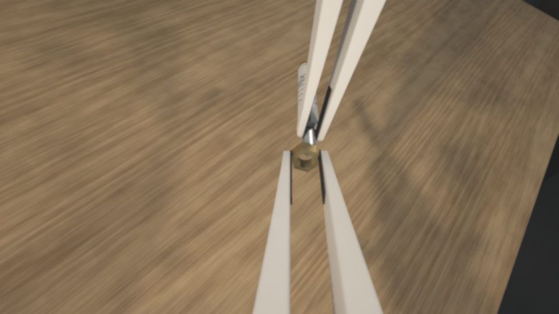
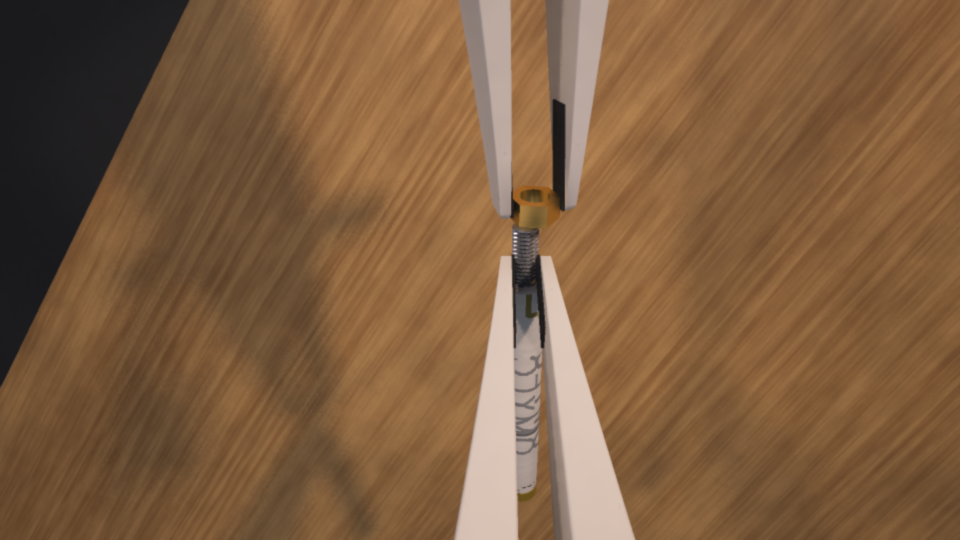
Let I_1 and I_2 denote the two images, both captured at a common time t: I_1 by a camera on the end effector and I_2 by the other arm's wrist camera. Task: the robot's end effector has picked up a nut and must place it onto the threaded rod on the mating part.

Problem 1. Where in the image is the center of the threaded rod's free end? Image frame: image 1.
(309, 150)

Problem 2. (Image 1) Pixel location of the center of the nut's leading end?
(305, 153)

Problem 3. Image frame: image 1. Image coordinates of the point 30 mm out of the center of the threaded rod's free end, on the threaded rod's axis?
(311, 189)

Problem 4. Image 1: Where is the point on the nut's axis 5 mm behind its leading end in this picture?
(305, 158)

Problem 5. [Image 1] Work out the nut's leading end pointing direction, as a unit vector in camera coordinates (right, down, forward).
[0.07, -0.56, 0.82]

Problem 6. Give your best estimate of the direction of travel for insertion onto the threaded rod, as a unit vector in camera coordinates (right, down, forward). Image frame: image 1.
[0.05, -0.59, 0.81]

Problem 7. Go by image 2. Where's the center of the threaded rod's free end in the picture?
(525, 225)

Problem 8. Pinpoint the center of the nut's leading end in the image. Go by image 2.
(533, 217)

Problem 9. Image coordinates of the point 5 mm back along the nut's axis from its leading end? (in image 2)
(534, 201)

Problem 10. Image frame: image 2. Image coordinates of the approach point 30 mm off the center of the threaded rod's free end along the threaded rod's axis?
(527, 120)

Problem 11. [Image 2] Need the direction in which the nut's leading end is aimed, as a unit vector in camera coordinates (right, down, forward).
[-0.01, 0.84, 0.54]

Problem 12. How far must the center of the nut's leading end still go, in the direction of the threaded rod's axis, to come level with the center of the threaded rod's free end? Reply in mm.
2.2 mm

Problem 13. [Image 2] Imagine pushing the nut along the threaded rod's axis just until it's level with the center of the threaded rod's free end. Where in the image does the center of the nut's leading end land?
(533, 224)

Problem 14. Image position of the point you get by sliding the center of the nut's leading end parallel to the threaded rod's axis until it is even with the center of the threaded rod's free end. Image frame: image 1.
(305, 150)

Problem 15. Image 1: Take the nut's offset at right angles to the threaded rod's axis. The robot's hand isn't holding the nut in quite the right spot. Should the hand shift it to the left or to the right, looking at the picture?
It should shift it to the right.
